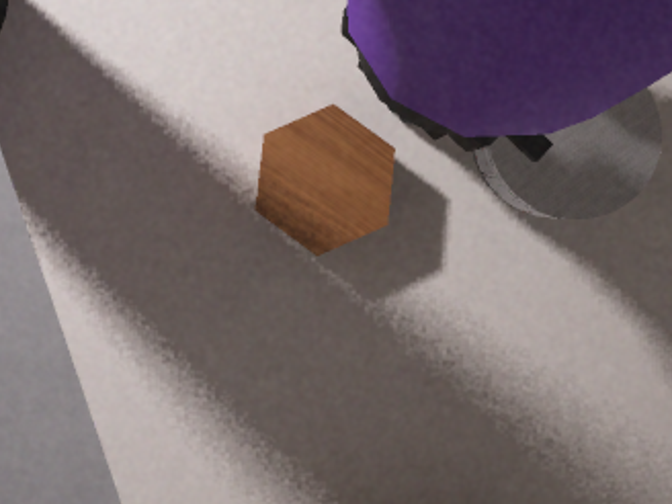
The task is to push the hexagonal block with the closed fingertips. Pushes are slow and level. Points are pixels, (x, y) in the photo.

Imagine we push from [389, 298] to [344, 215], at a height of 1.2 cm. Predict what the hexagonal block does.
It slides along with almost no turn.
